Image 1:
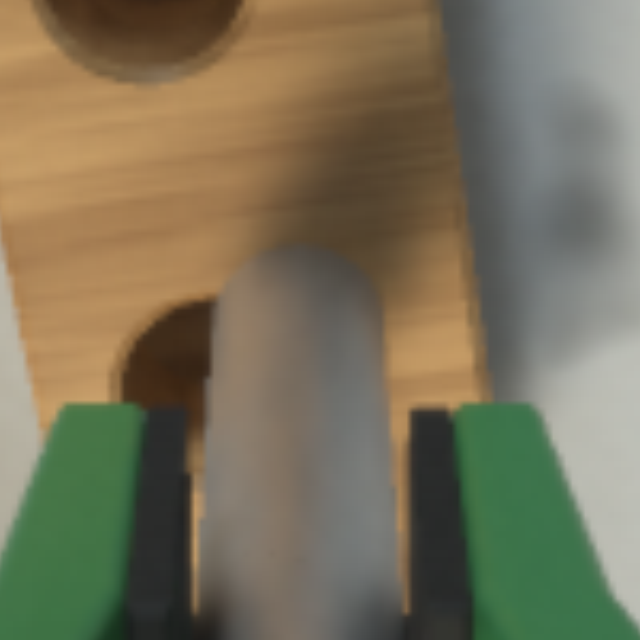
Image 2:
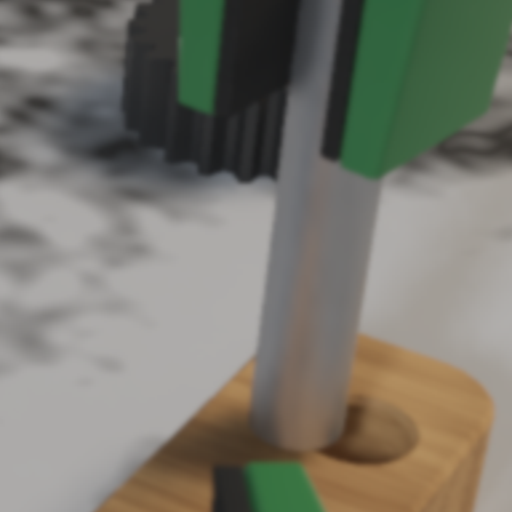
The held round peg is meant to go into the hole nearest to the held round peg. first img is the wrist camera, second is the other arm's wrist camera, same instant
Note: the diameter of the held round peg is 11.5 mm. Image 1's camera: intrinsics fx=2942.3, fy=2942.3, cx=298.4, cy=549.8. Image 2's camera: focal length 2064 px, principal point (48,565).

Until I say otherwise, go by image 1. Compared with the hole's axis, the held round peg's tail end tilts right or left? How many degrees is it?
0°
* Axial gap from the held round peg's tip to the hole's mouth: 1.1 mm
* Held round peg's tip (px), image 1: (298,324)
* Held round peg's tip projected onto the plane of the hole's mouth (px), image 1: (298,318)
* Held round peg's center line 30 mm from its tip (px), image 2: (327,201)
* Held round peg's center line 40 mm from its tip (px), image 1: (298,601)
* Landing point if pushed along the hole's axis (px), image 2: (293,430)
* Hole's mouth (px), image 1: (218,394)

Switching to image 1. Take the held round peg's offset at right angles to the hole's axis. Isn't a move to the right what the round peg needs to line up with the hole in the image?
No

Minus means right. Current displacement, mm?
-5.3 mm

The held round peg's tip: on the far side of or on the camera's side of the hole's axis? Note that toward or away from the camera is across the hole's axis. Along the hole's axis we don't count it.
Camera's side

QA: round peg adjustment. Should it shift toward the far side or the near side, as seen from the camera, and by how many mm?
Far side, 5.8 mm
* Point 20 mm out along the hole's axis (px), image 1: (211,523)
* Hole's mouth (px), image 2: (357,429)
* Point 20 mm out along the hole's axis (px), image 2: (381,287)
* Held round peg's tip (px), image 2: (295,422)
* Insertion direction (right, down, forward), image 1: [0.00, -0.45, 0.89]

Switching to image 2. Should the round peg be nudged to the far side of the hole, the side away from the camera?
Yes
